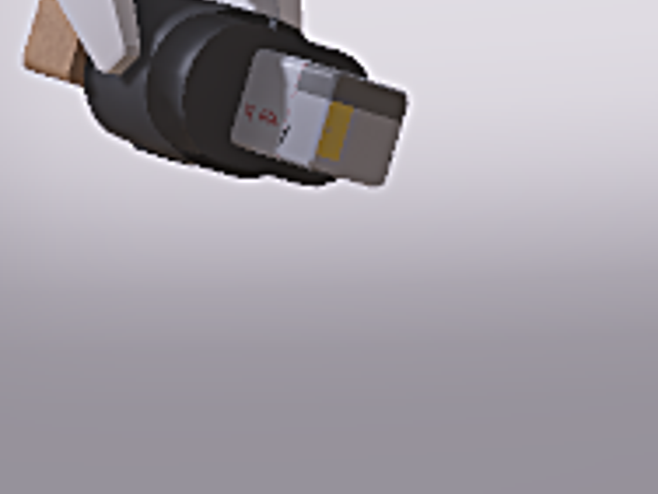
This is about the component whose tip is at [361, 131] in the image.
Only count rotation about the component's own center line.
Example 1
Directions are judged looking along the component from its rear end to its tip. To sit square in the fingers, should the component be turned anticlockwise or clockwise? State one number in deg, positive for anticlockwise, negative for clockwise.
-5
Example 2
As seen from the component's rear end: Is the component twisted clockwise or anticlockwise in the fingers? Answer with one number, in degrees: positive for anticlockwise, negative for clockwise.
5
